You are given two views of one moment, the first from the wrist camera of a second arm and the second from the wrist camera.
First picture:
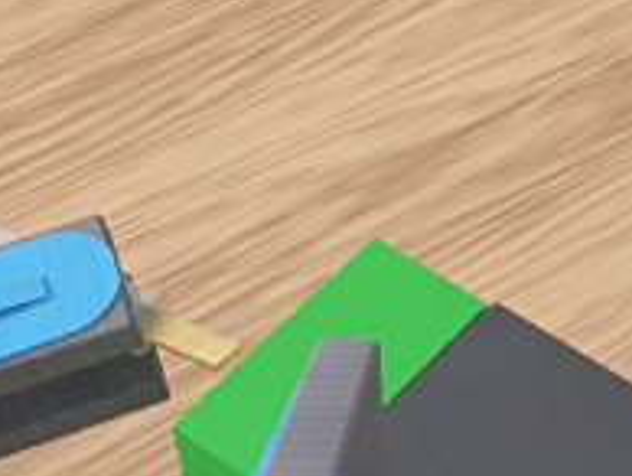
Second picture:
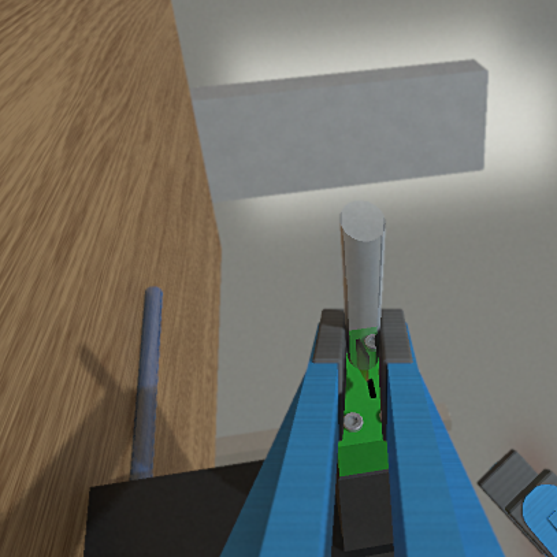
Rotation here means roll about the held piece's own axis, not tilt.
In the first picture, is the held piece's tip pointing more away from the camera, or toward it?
toward
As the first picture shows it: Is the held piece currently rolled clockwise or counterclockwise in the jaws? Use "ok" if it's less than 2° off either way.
clockwise
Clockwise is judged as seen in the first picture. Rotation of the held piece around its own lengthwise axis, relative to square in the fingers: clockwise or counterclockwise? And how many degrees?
clockwise, 27°
